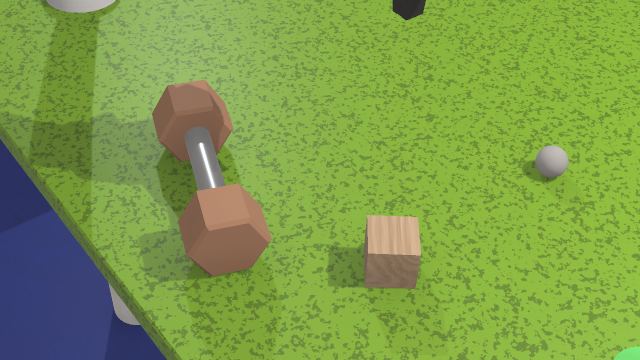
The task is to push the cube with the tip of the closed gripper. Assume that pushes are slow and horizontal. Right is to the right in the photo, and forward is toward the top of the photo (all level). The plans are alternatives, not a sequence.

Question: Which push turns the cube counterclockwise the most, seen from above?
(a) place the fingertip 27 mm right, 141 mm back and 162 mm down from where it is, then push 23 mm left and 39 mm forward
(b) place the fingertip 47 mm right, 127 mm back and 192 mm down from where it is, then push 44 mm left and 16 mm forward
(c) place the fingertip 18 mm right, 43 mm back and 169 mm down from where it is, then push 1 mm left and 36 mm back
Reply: (a)

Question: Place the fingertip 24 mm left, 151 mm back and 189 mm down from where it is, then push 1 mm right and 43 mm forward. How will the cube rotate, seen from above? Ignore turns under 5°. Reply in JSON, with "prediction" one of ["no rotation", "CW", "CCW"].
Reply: {"prediction": "CW"}
